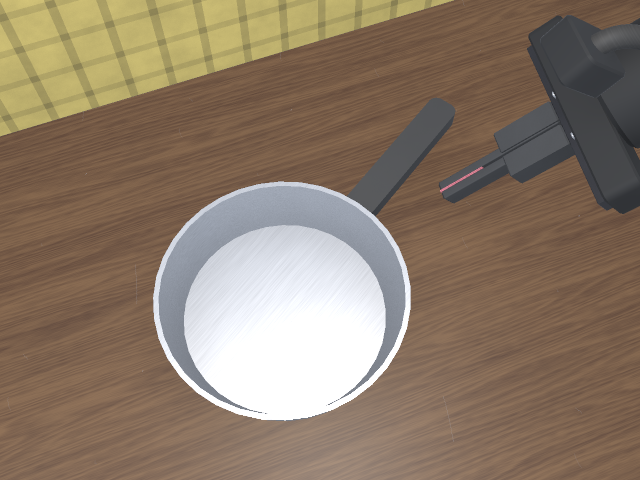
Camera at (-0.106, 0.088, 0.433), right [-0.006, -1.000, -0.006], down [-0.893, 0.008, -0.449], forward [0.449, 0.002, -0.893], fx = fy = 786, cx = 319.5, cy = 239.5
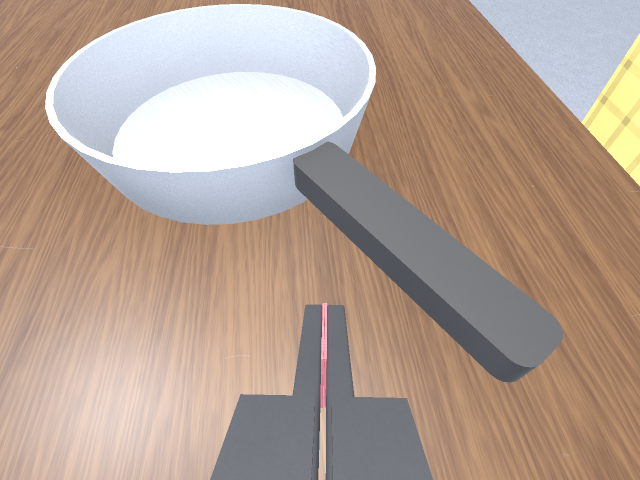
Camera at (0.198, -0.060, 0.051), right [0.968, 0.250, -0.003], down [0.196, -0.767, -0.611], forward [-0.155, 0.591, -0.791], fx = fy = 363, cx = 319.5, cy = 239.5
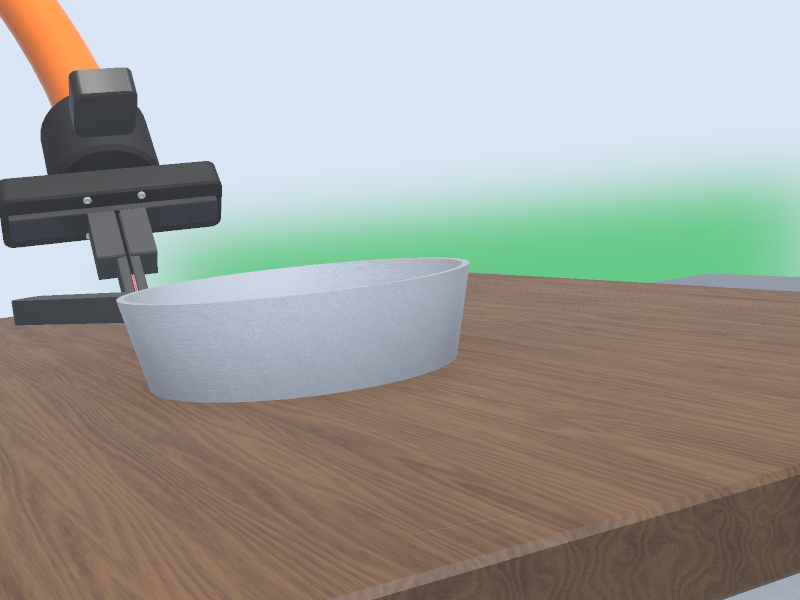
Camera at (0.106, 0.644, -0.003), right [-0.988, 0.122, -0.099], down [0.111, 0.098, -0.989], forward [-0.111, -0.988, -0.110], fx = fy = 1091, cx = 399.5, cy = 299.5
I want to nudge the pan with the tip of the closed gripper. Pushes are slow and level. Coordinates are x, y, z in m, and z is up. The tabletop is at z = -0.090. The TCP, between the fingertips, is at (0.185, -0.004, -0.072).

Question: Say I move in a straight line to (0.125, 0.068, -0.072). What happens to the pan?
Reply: It slides along with almost no turn.
